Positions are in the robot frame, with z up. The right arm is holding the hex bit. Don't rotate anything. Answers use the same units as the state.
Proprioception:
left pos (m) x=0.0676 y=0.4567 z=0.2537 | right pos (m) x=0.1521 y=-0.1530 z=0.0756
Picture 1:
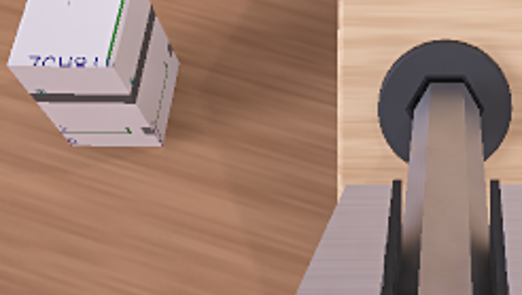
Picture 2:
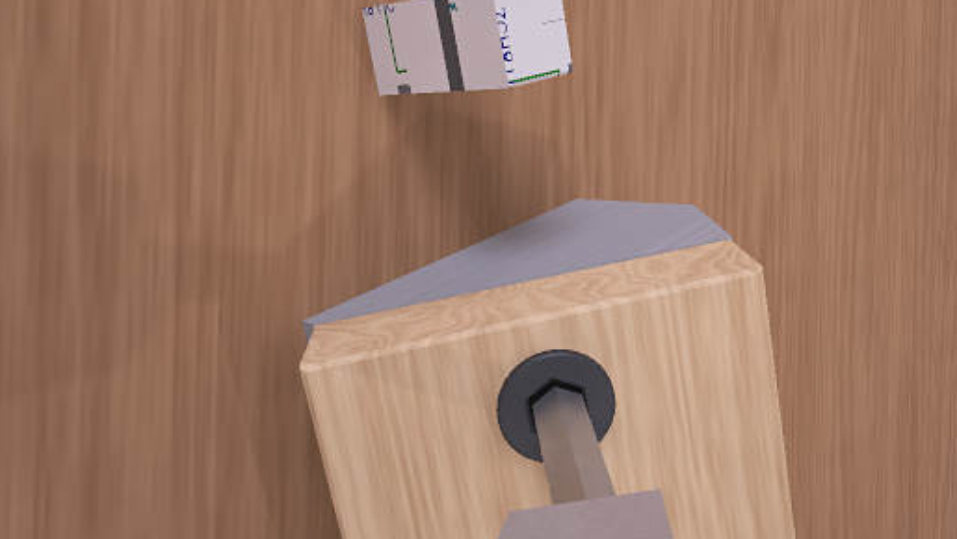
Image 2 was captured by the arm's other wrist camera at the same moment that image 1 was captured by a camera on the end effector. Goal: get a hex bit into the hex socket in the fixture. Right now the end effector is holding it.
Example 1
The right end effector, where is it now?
x=0.1521 y=-0.1530 z=0.0756
